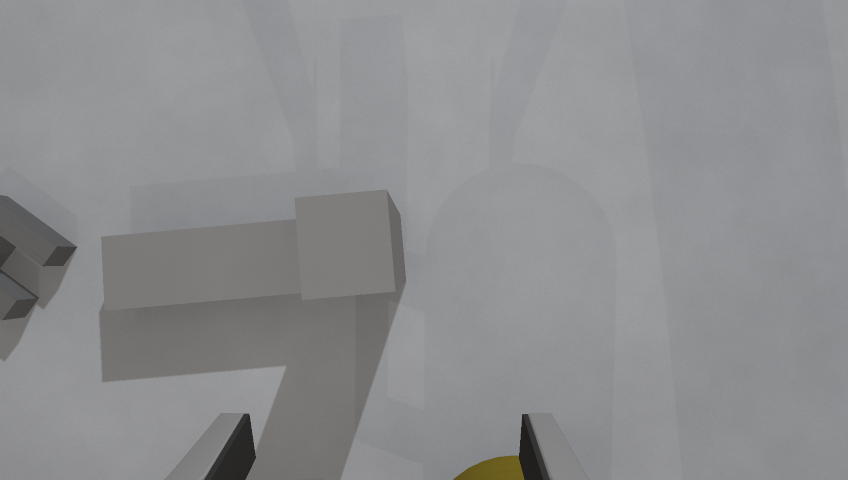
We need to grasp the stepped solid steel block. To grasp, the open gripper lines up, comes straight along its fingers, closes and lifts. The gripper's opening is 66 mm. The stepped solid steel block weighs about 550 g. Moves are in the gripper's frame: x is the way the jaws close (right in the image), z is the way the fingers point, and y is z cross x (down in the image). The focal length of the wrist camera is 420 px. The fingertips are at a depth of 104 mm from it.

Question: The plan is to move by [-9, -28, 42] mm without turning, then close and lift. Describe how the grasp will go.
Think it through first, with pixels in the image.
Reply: Open fingertips: [266, 268] and [470, 268]
Their height above the table: 30 mm
Way in: clear.
The fingers overlap it by 28 mm from their tips.
Width at the pads: 24 mm
Once gripped, the pads press on it head-on.
Weight: about 550 g
Center of mass: [292, 255]
The pads can hold that.
Answer: It's held firmly, and lifts cleanly.

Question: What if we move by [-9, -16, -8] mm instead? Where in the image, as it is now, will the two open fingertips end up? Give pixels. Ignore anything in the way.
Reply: [190, 401] and [490, 401]
